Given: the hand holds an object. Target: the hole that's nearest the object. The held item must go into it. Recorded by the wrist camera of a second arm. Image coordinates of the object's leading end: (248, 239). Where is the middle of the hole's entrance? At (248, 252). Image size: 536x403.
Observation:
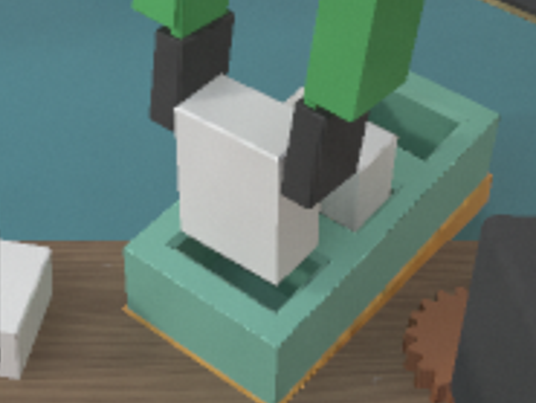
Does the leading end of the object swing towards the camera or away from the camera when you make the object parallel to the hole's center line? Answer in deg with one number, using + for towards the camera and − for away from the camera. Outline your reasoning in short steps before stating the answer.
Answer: Leading end at (248, 239)
30 mm back along its center line: (248, 157)
If it were straight, that would be at (250, 162)
The difference has a component of 5.0 px away from the camera
At about 2.73 px/mm, that's 5.0 / 2.73 = 1.8 mm
Its back end leans asin(1.8 / 30) = 3° that way, so its leading end points towards the camera
So: -3

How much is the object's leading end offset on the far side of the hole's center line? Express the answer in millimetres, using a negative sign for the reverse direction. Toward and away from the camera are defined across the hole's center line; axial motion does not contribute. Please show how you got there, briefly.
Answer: Leading end at (248, 239), hole at (248, 252)
Gap along the axis ≈ 3.3 mm
Pushed straight in, it lands at (248, 247)
Its miss has a component of 4.4 px away from the camera
Scale that way ≈ 2.75 px/mm
Offset = 4.4 / 2.75 = 1.6 mm
So: 1.6

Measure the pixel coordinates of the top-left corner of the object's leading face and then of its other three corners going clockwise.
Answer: (184, 231), (223, 198), (314, 247), (275, 284)

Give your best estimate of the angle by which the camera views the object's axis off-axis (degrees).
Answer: 45
